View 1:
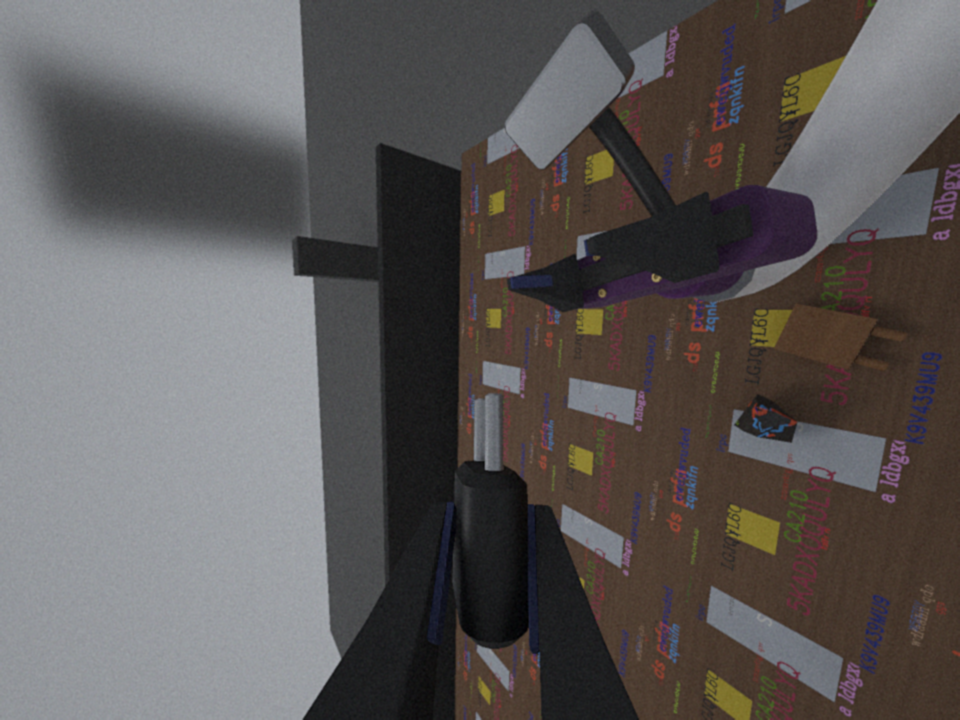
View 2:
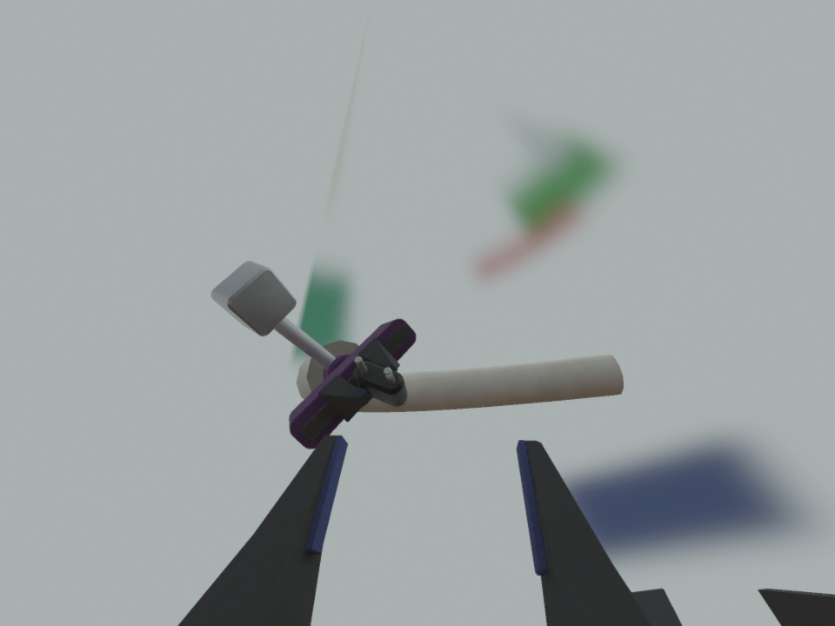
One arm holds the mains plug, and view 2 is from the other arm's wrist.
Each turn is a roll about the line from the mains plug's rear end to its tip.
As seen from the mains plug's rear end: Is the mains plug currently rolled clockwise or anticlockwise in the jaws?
clockwise
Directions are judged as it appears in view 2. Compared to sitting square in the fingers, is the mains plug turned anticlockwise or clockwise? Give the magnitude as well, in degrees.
18° anticlockwise
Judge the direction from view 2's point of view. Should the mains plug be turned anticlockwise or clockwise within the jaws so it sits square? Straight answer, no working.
clockwise
